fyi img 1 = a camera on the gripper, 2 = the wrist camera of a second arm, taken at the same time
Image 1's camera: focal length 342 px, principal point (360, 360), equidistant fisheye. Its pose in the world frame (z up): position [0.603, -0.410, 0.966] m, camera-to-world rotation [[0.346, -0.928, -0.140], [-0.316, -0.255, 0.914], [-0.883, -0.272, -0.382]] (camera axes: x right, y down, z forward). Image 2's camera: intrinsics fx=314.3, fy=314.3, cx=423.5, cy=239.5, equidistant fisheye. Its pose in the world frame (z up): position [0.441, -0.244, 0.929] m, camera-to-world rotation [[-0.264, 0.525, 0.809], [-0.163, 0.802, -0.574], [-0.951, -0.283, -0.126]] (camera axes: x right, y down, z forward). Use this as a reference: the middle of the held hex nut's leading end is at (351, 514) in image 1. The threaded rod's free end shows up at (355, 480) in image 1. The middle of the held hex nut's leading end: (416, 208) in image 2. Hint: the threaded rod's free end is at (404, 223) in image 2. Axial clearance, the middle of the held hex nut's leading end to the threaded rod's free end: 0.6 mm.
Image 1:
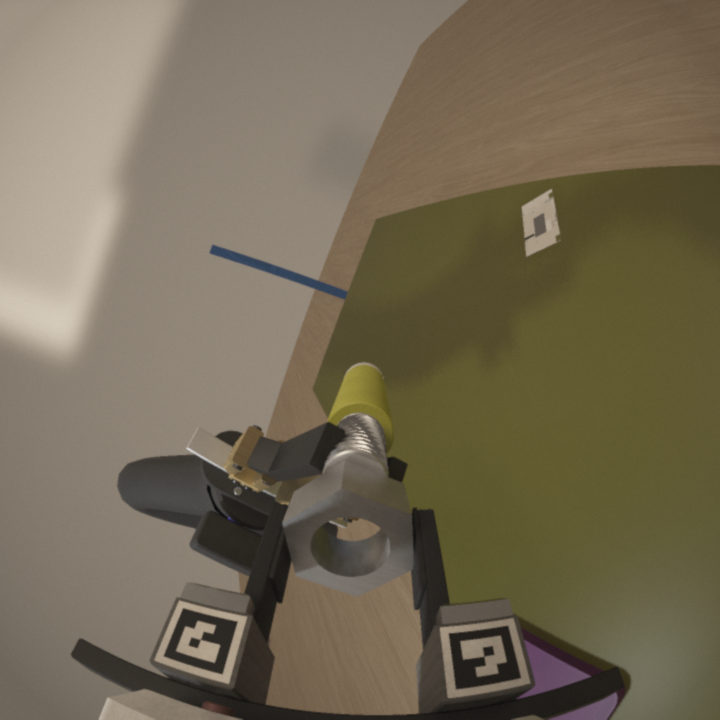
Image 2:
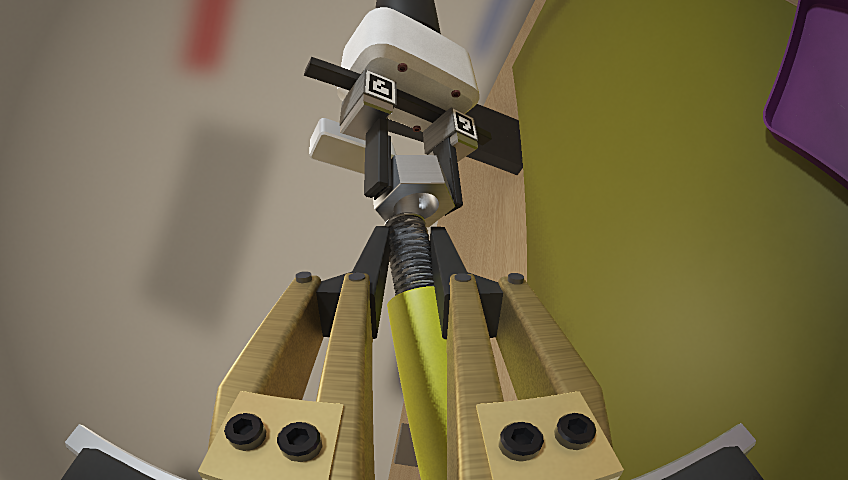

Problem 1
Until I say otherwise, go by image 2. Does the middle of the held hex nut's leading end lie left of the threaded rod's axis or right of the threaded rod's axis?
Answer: right
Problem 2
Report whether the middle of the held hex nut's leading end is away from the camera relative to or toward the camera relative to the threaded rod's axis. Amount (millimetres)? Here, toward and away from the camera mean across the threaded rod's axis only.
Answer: toward, 9 mm
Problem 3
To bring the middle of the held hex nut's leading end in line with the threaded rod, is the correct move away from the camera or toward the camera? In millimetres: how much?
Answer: away, 9 mm
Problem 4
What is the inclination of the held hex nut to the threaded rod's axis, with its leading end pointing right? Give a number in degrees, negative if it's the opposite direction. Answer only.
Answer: -1
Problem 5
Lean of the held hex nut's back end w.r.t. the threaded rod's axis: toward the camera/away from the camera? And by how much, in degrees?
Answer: away, 1 degree
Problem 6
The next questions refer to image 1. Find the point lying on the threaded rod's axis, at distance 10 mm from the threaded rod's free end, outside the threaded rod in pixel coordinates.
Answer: (353, 498)
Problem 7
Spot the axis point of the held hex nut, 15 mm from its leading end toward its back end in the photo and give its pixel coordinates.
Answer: (350, 544)
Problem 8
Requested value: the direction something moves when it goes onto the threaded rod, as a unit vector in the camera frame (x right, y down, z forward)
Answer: [0.03, -0.14, 0.99]
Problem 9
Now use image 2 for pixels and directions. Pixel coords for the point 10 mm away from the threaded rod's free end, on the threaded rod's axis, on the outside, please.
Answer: (400, 206)
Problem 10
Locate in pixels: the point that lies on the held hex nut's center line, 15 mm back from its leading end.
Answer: (410, 183)
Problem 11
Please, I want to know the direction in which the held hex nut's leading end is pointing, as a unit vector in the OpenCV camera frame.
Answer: [0.19, 0.84, -0.51]
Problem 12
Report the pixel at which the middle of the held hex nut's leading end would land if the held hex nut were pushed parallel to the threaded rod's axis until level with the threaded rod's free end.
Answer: (416, 209)
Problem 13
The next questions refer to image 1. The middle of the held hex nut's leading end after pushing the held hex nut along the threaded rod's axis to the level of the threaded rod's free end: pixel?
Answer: (352, 513)
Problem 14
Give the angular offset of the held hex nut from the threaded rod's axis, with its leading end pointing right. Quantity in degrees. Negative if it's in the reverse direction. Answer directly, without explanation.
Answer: -1
